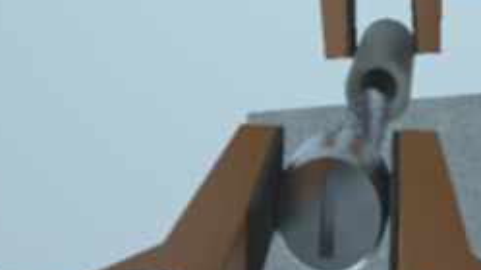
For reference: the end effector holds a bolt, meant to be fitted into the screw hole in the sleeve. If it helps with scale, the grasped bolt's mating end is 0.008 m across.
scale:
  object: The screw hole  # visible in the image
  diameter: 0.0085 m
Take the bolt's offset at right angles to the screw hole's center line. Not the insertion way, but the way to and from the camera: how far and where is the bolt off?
4.4 mm too close to the camera

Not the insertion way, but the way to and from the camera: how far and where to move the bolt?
4.4 mm farther from the camera

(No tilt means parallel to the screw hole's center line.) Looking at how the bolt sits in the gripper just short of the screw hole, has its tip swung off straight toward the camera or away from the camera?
Its tip has swung 7° away from the camera.

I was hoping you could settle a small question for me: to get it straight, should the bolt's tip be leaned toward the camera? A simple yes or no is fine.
Yes

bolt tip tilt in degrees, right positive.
3

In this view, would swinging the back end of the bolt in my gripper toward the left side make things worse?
Yes

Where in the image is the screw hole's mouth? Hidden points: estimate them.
[377, 90]

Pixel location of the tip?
[370, 110]

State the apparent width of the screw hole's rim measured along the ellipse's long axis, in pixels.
40 px

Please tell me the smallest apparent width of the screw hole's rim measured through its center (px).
38 px

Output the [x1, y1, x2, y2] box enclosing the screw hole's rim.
[358, 71, 396, 110]

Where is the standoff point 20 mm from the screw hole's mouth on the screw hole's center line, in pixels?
[366, 141]

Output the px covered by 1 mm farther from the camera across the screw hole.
4.6

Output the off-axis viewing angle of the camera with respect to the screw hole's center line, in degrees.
26°

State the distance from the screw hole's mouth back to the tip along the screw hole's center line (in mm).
17.5 mm

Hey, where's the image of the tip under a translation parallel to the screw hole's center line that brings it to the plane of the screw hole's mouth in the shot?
[379, 70]

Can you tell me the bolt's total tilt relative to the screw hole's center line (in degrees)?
8°
